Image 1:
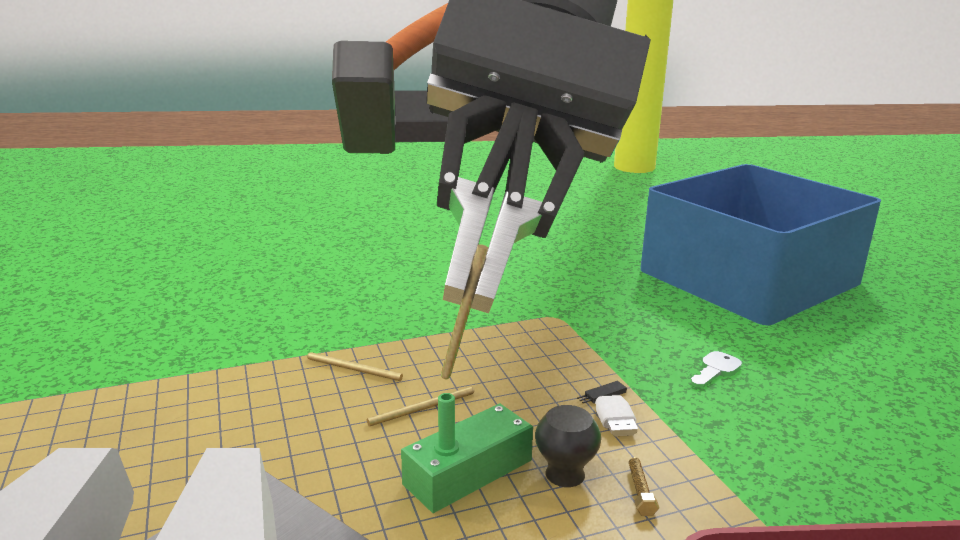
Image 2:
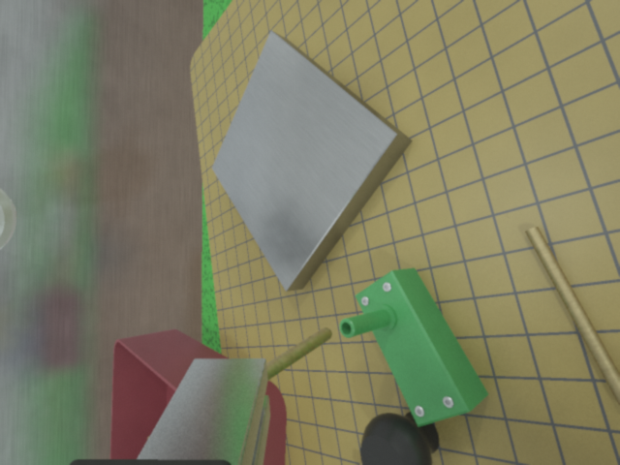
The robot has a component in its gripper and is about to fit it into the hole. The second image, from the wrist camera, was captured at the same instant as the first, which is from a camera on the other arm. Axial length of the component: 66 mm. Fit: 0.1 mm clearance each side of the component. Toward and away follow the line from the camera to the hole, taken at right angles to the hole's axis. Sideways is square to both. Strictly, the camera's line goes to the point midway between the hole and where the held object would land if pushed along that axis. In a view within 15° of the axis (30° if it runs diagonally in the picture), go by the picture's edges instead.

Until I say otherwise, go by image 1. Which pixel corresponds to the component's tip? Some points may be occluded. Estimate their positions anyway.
(444, 378)

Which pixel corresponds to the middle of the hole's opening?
(446, 397)

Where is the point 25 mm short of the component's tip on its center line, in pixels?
(458, 330)

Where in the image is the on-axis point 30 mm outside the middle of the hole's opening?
(445, 338)

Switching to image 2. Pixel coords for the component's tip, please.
(329, 331)

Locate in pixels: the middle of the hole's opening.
(346, 328)

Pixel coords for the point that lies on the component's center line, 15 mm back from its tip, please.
(301, 349)

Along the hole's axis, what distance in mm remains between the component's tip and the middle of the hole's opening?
9.8 mm

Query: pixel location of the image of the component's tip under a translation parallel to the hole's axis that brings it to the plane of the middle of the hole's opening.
(346, 326)

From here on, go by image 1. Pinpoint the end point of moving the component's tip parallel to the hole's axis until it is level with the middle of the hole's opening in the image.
(444, 396)

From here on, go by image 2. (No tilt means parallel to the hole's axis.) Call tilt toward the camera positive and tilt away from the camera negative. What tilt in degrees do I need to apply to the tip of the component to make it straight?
-6°

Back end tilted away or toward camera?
away

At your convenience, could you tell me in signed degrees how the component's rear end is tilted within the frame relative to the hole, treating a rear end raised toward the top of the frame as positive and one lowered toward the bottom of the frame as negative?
-13°

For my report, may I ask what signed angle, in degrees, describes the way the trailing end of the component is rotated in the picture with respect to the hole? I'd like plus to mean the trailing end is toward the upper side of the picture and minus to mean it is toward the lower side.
-13°
